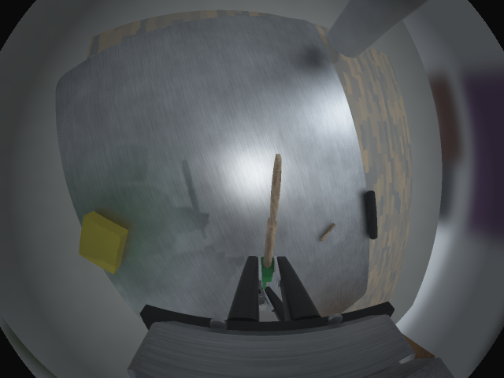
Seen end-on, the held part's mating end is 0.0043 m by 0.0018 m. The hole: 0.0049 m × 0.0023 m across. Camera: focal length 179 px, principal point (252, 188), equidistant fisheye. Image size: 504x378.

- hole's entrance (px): (258, 290)
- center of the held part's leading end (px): (263, 287)
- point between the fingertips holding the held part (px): (266, 259)
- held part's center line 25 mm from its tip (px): (267, 264)
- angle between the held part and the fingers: 72°
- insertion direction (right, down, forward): [-0.02, 0.88, 0.47]
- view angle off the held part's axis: 31°
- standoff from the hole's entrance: 11.9 mm
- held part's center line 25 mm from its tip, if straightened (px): (267, 264)
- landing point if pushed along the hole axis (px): (262, 295)
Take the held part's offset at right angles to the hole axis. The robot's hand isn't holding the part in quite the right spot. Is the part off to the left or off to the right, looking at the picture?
It's off to the right.
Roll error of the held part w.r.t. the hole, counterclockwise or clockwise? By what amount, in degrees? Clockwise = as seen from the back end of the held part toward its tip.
Unclear from this view: somewhere between 25° clockwise and 20° counterclockwise. I'd look again from closer, or from another side.
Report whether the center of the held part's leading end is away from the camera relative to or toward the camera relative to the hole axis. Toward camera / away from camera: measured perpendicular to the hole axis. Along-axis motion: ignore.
toward
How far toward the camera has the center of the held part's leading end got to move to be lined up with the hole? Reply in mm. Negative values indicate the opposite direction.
-3.3
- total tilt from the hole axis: 0°
